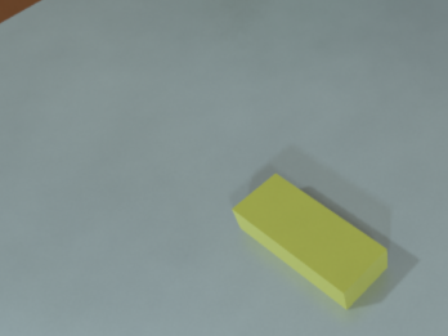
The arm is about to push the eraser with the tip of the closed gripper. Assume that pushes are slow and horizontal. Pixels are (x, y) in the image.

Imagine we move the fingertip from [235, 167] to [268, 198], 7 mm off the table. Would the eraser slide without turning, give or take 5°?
Yes
